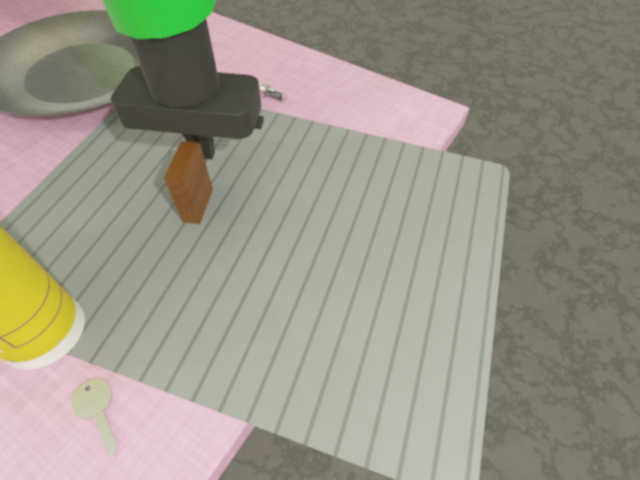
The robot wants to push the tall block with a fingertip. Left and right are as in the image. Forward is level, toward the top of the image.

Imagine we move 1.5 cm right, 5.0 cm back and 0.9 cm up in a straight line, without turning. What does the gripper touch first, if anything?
The tall block
